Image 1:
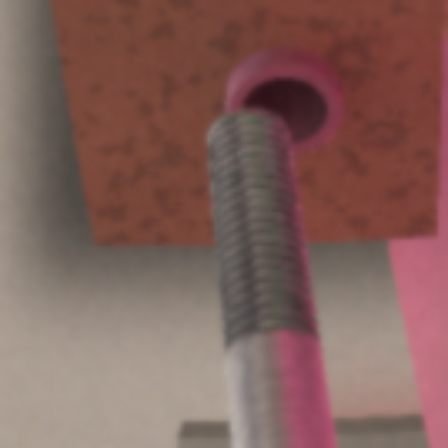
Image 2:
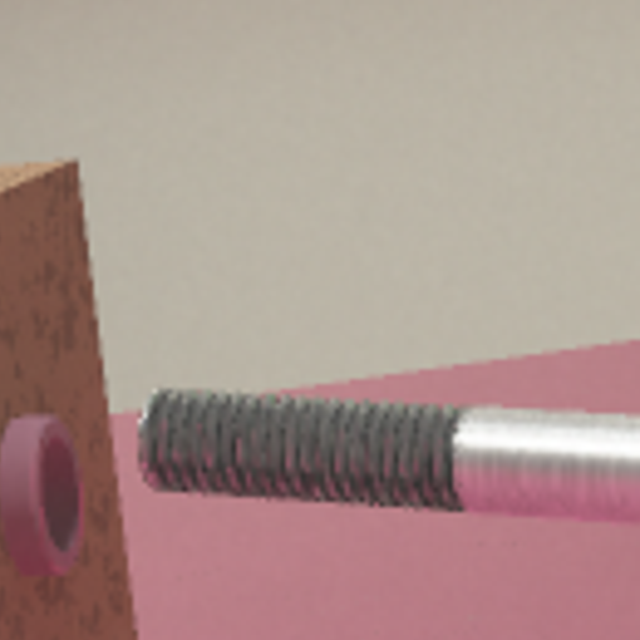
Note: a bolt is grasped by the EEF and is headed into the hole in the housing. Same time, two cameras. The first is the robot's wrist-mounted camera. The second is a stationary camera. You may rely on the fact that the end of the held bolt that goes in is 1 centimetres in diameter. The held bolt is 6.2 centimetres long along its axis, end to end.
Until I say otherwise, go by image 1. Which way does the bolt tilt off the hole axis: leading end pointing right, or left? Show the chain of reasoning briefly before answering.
Leading end at (248, 136)
30 mm back along its center line: (272, 346)
If it were straight, that would be at (238, 325)
The difference has a component of 34.1 px right
At about 10.1 px/mm, that's 34.1 / 10.1 = 3.4 mm
Its tail end leans asin(3.4 / 30) = 7° that way, so its leading end points left
Answer: left
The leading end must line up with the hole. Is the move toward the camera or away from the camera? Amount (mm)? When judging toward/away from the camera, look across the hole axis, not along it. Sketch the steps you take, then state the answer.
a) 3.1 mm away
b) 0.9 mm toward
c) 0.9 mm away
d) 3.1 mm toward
Image 1: leading end at (248, 136), hole at (284, 112)
Image 2: leading end at (156, 438), hole at (60, 494)
Let g be the gap along the axis, d the offset away from image 1's camera, and s the offset to the right in image 1
s ≈ -4.3 mm
In image 1 it looks 2.9 mm out along the axis: 0.61 g + 0.79 d + 0.02 s = 2.9
In image 2 it looks 9.4 mm out along the axis: 0.95 g - 0.31 d + 0.02 s = 9.4
Solving: g = 9.0 mm, d = -3.1 mm
Answer: a
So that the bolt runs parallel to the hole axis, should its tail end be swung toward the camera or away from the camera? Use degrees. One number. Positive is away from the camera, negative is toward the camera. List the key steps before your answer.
If it were straight, the bolt would be seen about 39° from end-on
It's seen about 46° from end-on
Its tail end leans 46 - 39 = 7° away from the camera, so its leading end points toward the camera
Answer: -7
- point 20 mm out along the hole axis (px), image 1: (283, 221)
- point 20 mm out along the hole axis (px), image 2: (265, 481)
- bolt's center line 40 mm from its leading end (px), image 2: (563, 465)
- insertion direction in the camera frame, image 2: [-0.92, 0.12, 0.37]
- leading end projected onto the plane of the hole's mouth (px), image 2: (66, 445)
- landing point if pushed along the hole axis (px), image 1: (250, 90)
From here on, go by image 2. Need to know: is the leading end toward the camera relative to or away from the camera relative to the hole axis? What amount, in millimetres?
away, 2.9 mm
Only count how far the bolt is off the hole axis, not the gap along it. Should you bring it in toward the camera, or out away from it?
In toward the camera
